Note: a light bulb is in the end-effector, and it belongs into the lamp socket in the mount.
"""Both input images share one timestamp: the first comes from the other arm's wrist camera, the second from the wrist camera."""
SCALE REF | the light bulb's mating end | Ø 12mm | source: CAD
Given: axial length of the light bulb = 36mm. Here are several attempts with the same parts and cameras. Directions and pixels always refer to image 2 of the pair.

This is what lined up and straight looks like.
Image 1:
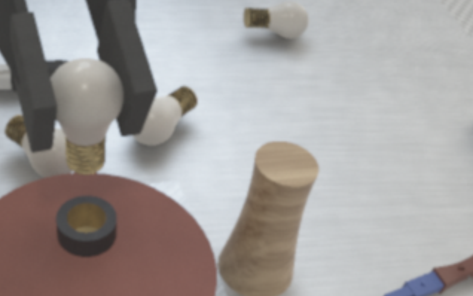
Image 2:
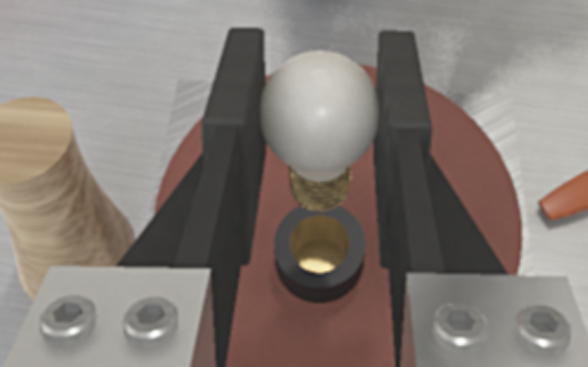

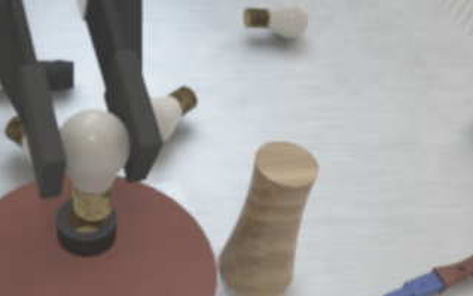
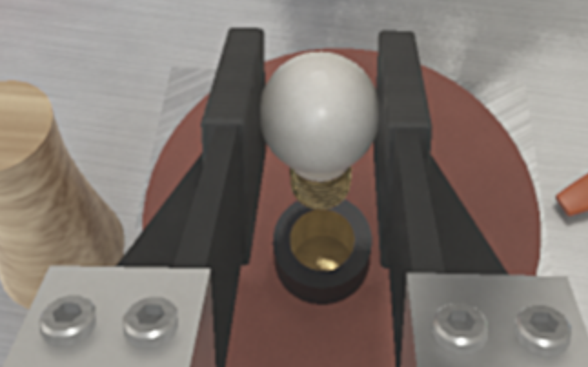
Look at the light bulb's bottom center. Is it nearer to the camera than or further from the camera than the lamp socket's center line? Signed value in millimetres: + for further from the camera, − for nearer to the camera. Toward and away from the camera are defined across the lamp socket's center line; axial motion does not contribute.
6.2
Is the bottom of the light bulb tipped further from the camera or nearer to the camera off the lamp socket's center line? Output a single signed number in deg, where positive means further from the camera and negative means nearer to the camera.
1.3

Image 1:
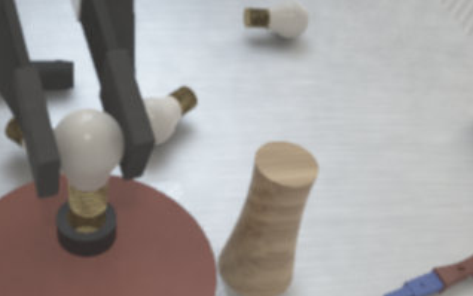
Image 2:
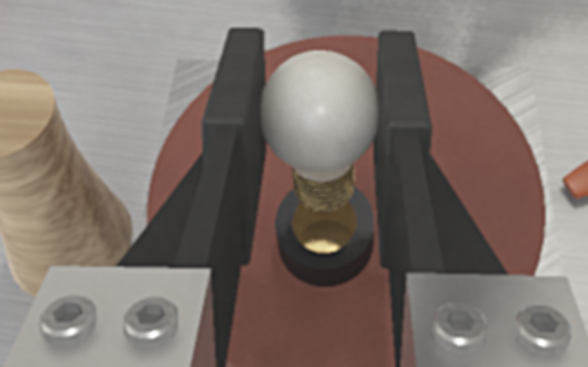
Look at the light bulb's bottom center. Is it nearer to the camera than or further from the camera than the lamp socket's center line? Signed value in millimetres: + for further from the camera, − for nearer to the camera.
2.8
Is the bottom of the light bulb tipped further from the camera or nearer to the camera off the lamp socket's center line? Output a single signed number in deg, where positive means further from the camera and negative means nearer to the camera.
0.0

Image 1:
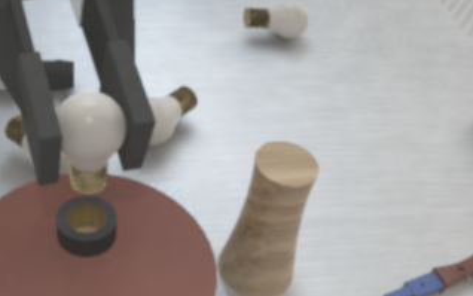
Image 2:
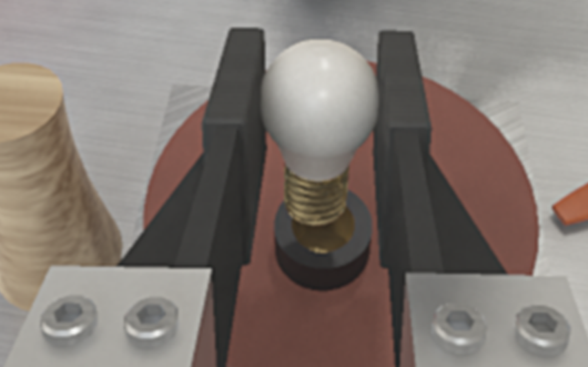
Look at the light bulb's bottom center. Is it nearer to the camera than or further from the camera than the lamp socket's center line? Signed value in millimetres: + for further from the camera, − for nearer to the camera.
-3.9
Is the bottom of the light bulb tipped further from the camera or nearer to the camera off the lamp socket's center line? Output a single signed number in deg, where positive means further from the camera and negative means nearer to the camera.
-7.3

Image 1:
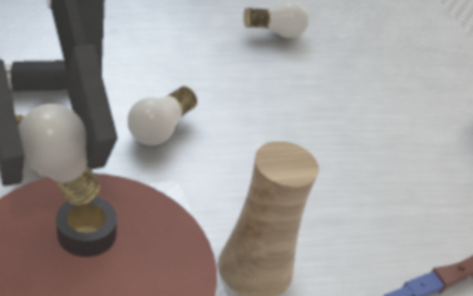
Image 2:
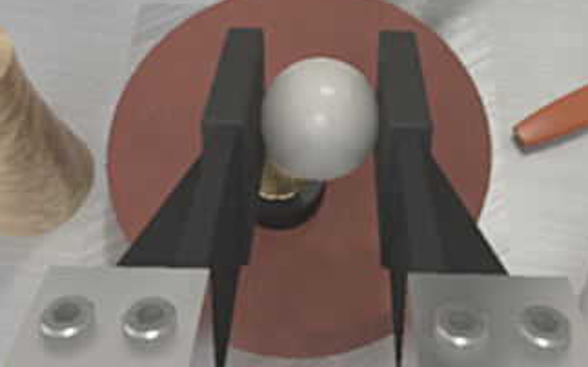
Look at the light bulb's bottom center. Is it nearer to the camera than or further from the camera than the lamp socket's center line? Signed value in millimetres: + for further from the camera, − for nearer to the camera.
-4.0
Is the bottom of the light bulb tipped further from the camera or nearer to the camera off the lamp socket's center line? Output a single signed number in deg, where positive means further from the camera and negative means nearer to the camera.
6.8
